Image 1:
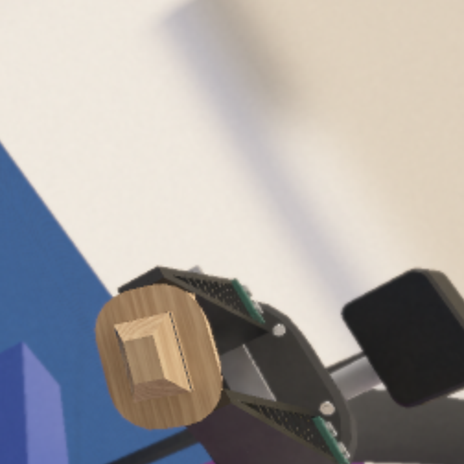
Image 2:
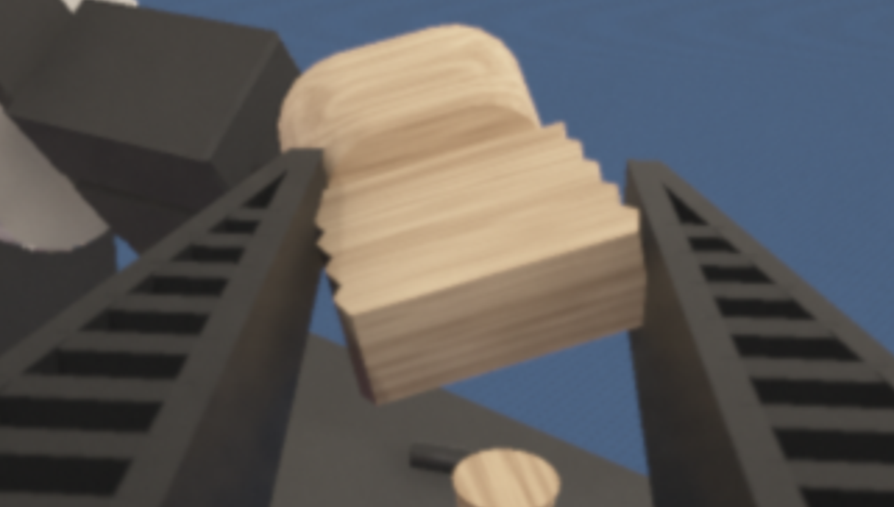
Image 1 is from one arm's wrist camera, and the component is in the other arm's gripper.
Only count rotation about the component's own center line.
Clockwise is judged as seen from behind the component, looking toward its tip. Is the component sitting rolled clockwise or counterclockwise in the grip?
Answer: counterclockwise
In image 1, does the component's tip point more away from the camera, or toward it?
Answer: toward
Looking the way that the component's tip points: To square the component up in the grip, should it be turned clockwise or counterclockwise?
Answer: clockwise
